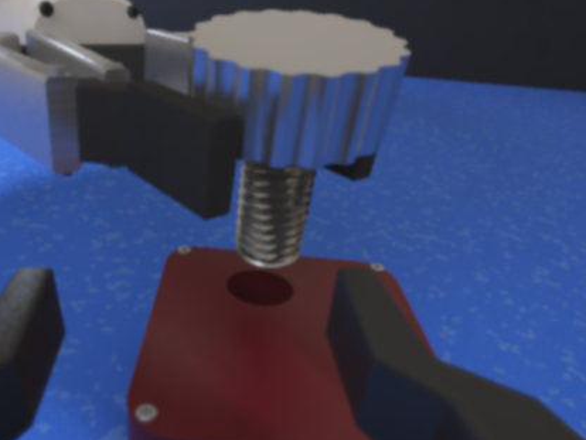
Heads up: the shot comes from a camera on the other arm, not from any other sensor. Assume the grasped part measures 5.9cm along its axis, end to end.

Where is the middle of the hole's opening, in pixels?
(259, 286)
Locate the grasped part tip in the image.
(267, 249)
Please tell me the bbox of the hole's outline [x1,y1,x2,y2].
[226, 269, 293, 306]
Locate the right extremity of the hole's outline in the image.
(293, 291)
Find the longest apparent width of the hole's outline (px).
68
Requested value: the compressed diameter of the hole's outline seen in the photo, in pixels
35
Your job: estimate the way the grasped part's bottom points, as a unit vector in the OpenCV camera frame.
[-0.02, 0.74, 0.67]
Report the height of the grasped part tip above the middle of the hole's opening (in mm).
13.0
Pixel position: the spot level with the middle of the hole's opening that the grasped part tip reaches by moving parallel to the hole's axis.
(261, 285)
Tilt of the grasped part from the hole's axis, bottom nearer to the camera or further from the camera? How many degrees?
11° further
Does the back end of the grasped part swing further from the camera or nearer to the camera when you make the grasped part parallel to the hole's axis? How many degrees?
11° further
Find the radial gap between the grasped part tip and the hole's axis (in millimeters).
1.0
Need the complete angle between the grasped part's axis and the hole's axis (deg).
11
